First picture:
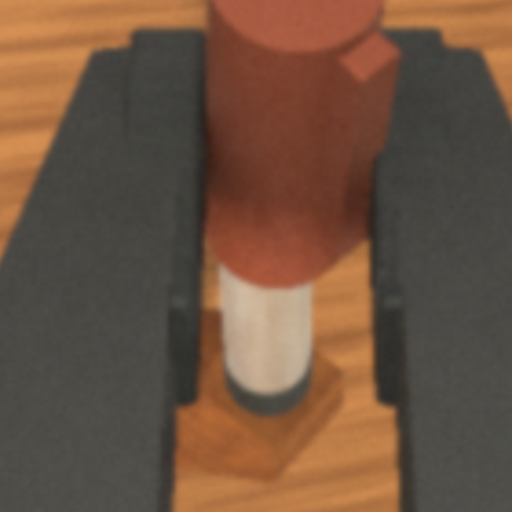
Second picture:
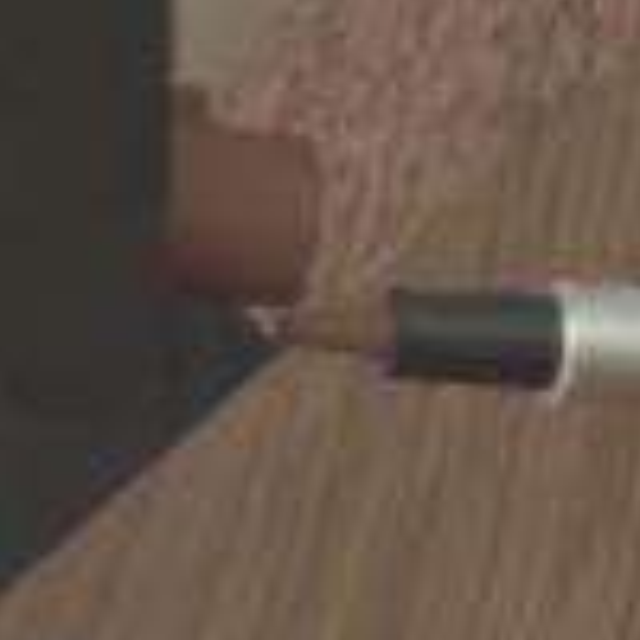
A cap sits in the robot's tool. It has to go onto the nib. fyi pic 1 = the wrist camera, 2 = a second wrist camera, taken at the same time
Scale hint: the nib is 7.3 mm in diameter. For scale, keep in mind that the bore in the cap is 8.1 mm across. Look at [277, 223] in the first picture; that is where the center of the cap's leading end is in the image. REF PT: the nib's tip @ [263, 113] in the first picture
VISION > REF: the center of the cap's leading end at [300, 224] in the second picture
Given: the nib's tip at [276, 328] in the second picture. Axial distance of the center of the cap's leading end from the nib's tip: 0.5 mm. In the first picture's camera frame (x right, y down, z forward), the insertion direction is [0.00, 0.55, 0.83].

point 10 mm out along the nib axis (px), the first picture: [261, 50]
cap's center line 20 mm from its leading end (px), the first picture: [286, 107]
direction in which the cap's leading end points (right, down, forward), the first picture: [-0.04, 0.52, 0.86]
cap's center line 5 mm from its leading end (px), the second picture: [229, 215]
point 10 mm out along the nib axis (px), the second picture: [138, 320]
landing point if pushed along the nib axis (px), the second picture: [307, 224]
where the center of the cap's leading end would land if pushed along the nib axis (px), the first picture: [277, 226]

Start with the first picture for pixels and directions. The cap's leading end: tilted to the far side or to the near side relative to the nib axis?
far side

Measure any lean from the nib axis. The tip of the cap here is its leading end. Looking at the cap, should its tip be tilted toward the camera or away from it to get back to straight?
toward

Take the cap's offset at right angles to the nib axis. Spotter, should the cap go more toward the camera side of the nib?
No

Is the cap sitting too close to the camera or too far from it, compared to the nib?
Too close

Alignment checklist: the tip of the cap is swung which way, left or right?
left

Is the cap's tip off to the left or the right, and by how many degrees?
The left, 2°

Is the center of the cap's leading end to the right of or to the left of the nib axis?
right

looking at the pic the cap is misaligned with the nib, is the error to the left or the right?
to the right
